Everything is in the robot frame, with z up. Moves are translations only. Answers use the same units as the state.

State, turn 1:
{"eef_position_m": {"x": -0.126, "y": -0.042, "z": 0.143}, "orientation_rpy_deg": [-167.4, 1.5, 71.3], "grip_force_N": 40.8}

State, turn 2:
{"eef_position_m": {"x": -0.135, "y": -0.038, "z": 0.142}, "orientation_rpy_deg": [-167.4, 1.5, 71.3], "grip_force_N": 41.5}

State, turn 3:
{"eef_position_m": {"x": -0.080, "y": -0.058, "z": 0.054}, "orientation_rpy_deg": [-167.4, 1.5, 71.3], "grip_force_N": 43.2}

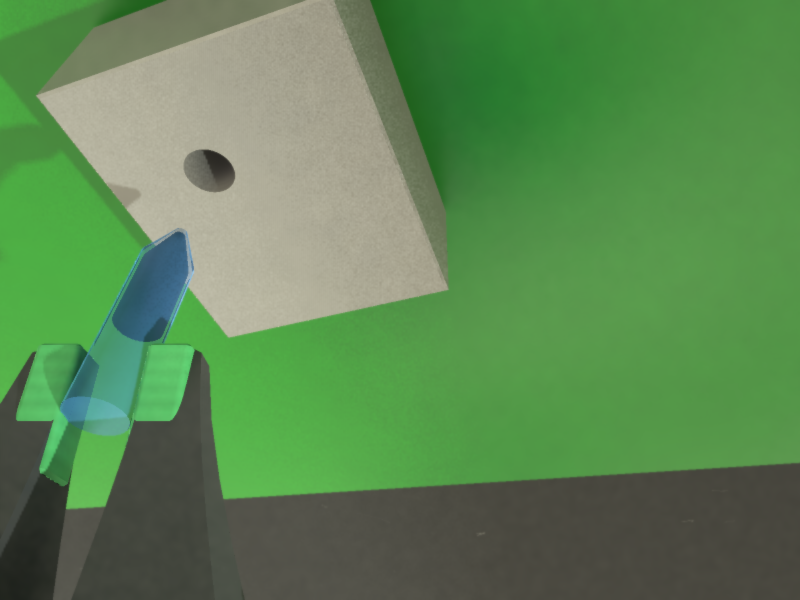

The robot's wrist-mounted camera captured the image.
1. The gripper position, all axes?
{"x": -0.080, "y": -0.058, "z": 0.054}

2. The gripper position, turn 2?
{"x": -0.135, "y": -0.038, "z": 0.142}
